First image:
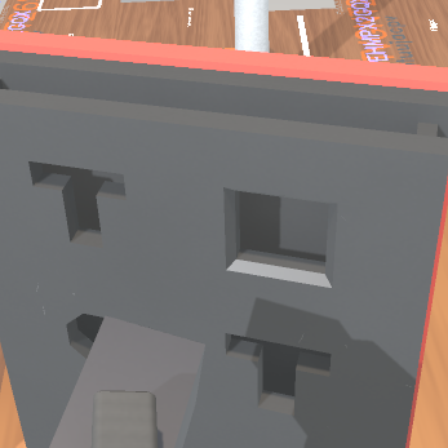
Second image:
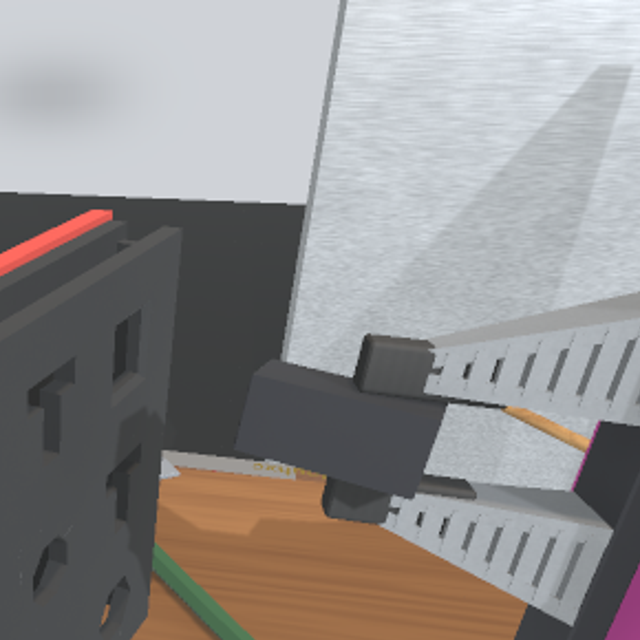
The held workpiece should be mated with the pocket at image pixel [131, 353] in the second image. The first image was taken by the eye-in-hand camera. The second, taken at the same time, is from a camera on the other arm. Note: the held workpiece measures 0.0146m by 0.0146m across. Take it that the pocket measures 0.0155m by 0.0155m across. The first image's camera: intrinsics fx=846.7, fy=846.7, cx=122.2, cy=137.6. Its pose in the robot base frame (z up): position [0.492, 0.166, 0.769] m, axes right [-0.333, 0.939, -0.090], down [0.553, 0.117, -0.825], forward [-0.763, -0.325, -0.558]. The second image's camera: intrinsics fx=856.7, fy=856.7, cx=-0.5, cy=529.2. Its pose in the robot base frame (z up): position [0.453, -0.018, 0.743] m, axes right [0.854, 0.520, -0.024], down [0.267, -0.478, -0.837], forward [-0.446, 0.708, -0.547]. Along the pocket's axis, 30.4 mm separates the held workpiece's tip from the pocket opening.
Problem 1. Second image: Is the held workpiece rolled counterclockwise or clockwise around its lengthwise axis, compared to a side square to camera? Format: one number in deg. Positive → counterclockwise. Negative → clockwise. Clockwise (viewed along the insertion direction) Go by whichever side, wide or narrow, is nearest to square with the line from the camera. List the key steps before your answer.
Across its tip, its midline runs from (242, 438) to (261, 365)
Square to the camera, that would run from (240, 440) to (263, 365)
So it's rolled about 16° counterclockwise
Answer: 16

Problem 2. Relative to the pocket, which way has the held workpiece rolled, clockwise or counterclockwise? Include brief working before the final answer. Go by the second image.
Across its tip, its midline runs from (242, 438) to (261, 365)
Matched to the pocket, that would run from (244, 436) to (259, 367)
So it's rolled about 9° clockwise
Answer: Clockwise

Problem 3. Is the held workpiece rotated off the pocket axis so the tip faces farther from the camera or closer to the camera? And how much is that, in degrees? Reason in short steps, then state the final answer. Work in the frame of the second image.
If it were straight, the held workpiece would be seen about 77° from end-on
It's seen about 80° from end-on
Its rear end leans 80 - 77 = 3° farther from the camera, so its tip points closer to the camera
Answer: Closer, 3 degrees

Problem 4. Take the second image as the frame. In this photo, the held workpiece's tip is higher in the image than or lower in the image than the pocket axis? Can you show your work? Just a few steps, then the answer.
Tip at (251, 403), pocket at (131, 353)
Gap along the axis ≈ 30.4 mm
Pushed straight in, it lands at (106, 373)
Its miss has a component of 24.0 px down in the image
Scale that way ≈ 4.85 px/mm
Offset = 24.0 / 4.85 = 4.9 mm
Answer: Lower

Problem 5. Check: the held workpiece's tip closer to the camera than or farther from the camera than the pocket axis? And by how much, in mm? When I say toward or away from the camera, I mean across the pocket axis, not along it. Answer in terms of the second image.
Closer, 11.6 mm

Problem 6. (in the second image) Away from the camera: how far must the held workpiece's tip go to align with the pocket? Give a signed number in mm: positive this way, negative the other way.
11.6

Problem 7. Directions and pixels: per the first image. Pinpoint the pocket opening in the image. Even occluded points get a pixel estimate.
(278, 238)

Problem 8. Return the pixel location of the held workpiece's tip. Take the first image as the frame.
(152, 358)

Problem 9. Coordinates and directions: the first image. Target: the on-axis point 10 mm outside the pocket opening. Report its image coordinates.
(266, 279)

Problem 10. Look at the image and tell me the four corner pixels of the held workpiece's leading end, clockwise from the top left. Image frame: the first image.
(105, 313), (206, 342), (196, 401), (103, 373)

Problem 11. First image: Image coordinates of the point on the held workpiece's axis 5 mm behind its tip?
(142, 387)

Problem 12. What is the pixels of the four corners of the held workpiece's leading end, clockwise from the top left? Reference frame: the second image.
(251, 373), (270, 358), (252, 429), (232, 449)

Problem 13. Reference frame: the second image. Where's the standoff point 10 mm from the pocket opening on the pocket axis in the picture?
(175, 362)

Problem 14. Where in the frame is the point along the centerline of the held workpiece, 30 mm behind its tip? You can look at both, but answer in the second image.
(418, 446)

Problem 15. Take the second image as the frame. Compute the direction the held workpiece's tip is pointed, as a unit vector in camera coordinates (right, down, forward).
[-0.86, -0.31, 0.40]

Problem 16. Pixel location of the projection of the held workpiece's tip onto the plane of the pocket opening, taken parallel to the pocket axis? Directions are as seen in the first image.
(206, 226)
